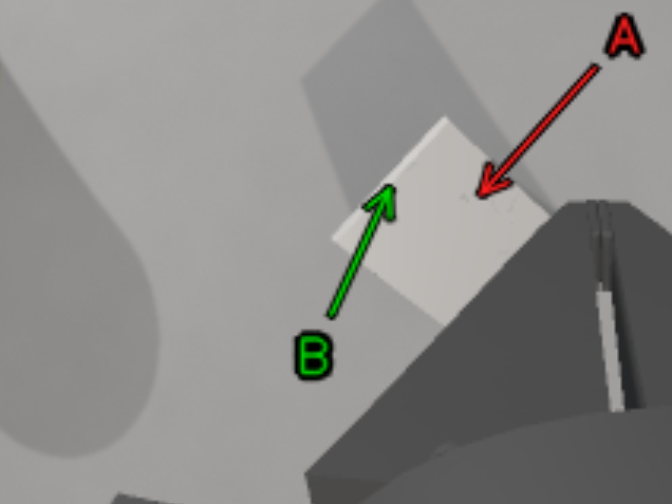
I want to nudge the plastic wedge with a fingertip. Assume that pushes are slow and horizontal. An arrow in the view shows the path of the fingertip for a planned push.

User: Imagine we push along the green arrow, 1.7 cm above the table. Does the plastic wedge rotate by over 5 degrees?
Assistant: Yes.
